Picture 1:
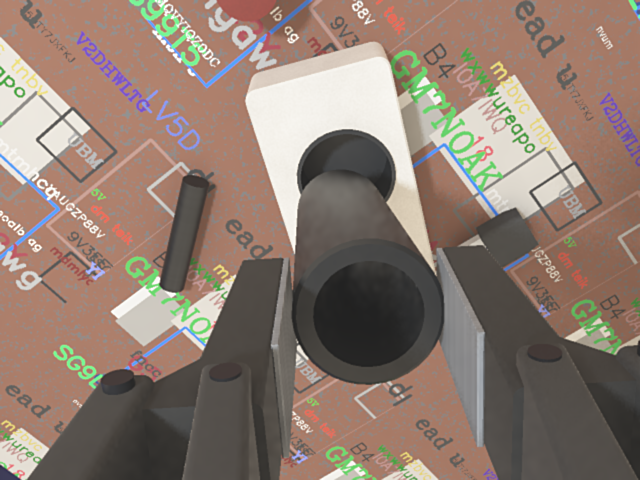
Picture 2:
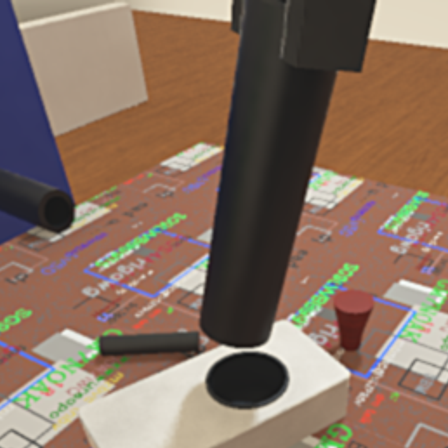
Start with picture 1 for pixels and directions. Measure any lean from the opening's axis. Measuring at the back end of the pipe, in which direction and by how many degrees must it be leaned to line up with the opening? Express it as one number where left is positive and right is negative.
+2°
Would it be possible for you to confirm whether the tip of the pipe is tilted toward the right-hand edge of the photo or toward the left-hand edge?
It is tilted toward the left-hand edge.
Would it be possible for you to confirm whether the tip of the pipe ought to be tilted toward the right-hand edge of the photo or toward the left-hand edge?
It ought to be tilted toward the right-hand edge.
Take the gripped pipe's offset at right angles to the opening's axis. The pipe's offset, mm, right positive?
-3.6 mm
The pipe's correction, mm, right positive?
3.6 mm
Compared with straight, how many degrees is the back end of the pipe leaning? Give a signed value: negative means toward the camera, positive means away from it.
-15°
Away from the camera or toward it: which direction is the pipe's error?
Away from the camera.
